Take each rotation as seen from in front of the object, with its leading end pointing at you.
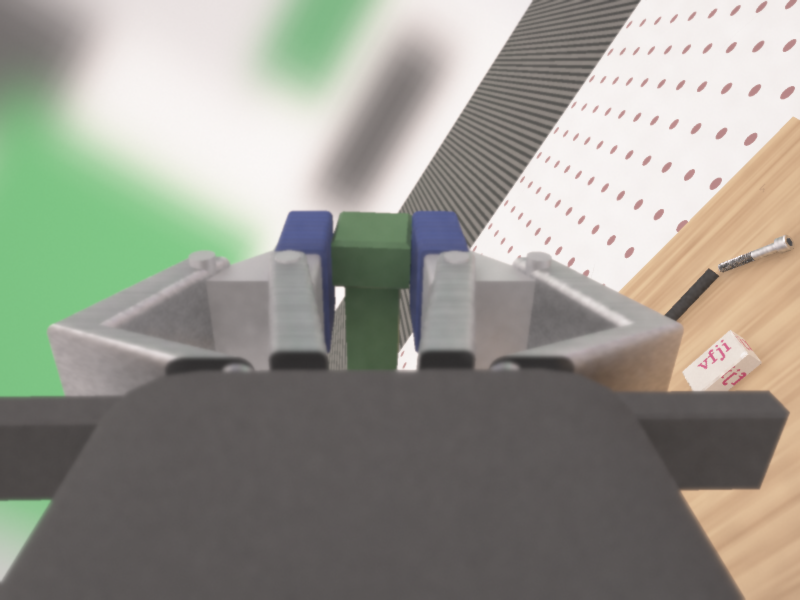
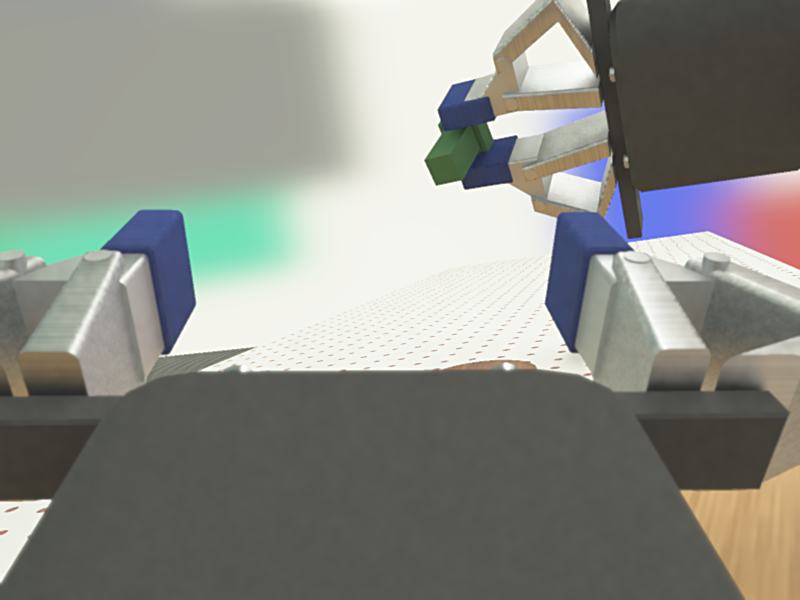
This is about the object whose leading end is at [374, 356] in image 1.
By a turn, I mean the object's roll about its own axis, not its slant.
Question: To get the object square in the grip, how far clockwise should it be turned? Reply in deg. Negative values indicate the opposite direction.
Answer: 5
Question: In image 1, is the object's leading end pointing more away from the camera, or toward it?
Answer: away
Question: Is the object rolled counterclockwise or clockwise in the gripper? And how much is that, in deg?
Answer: 5 degrees counterclockwise
